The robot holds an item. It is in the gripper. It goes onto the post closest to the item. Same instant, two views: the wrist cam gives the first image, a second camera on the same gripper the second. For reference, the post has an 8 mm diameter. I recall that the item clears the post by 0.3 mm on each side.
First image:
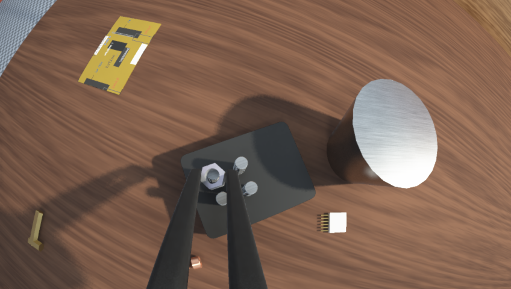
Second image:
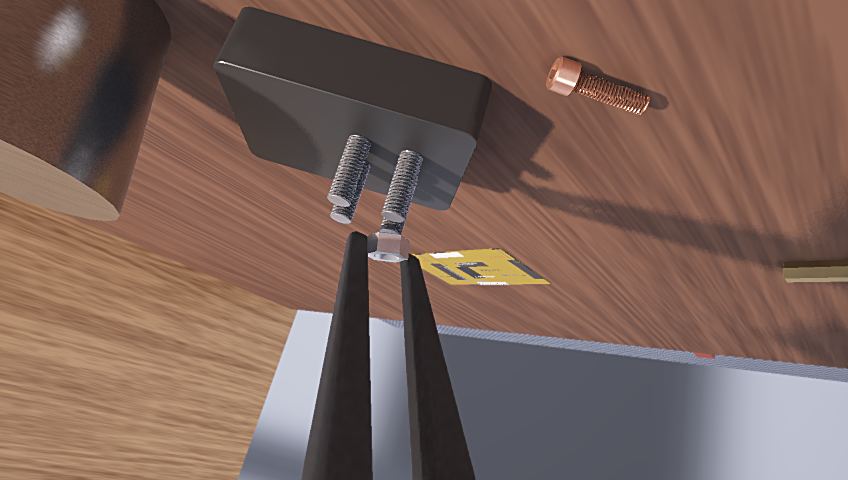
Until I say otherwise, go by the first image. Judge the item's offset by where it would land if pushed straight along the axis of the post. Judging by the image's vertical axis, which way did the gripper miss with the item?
Down

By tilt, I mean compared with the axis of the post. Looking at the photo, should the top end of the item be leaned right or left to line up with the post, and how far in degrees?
Right, 11°

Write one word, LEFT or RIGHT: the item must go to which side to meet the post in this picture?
LEFT

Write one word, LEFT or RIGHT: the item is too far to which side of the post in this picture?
RIGHT
